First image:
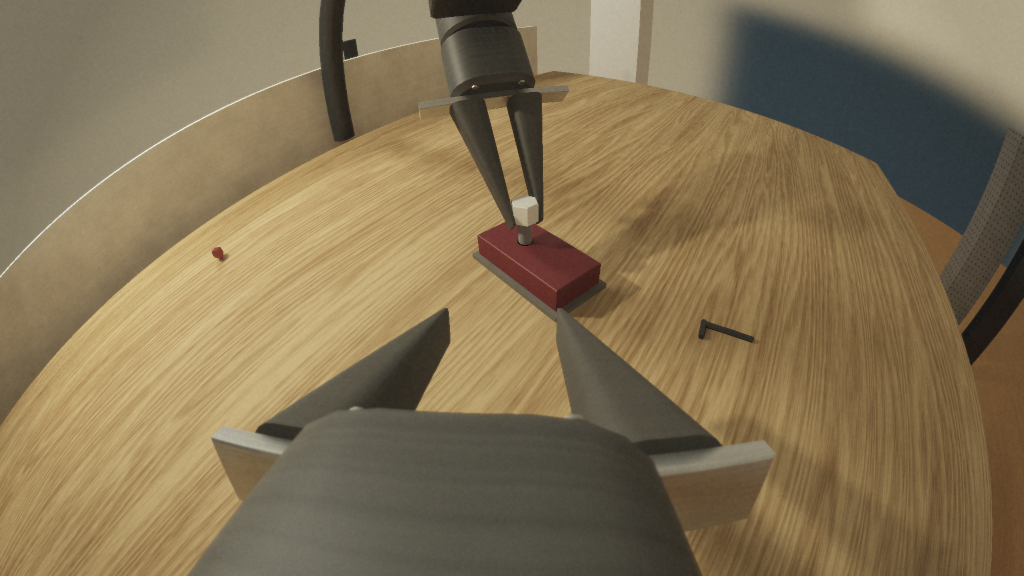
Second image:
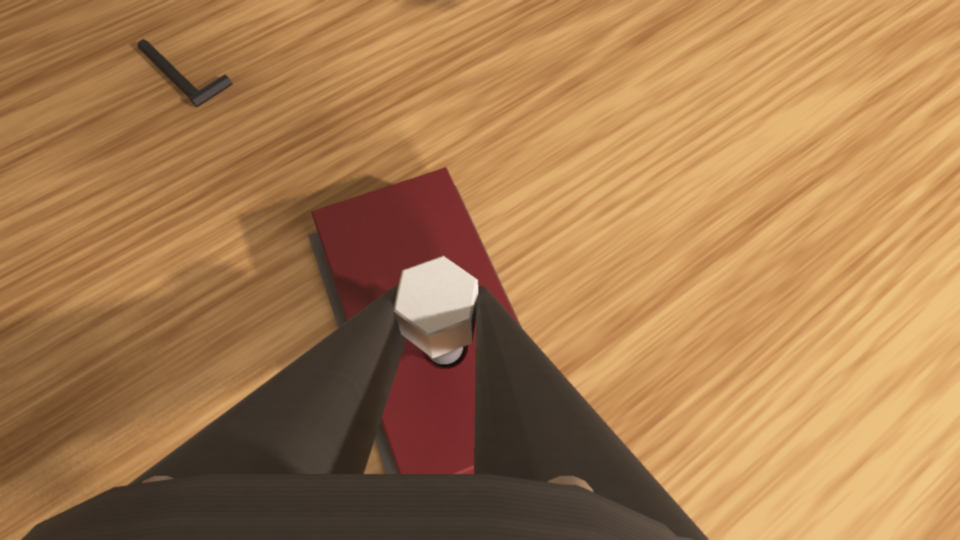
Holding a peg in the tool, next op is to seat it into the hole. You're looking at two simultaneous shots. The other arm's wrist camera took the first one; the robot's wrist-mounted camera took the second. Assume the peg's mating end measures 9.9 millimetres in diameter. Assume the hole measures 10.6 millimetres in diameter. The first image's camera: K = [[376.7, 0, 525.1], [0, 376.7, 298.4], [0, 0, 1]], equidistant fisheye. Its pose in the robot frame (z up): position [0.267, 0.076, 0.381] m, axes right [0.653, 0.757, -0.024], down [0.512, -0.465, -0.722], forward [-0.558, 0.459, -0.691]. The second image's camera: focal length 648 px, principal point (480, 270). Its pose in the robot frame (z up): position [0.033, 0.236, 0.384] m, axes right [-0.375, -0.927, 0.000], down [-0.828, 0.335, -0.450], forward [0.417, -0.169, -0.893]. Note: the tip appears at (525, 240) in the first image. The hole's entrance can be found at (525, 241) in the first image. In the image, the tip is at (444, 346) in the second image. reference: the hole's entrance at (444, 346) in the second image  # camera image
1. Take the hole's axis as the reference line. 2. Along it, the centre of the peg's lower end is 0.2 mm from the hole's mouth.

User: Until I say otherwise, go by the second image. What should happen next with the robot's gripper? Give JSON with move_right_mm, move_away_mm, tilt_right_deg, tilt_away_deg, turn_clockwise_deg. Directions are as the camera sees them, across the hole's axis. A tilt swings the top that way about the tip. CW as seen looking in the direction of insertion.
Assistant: {"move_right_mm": 0.1, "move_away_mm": -0.1, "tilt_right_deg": 0, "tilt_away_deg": 0, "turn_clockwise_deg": 0}

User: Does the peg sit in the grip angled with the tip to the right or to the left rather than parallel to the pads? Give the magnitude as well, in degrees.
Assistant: 0°
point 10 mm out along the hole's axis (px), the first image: (524, 229)
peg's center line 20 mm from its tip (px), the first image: (524, 217)
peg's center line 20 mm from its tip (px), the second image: (439, 317)
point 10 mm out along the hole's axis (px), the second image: (443, 333)
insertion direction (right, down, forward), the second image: [0.00, 0.45, 0.89]
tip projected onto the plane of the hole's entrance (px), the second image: (444, 346)
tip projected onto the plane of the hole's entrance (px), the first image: (525, 241)

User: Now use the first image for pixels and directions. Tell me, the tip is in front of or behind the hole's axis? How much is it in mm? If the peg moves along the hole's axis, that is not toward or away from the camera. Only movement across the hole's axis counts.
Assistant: 0.0 mm

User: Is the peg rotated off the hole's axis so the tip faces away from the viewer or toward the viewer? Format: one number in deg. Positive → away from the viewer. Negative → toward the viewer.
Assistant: 0

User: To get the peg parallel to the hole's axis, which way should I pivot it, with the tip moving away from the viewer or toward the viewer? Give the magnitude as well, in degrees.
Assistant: 0°
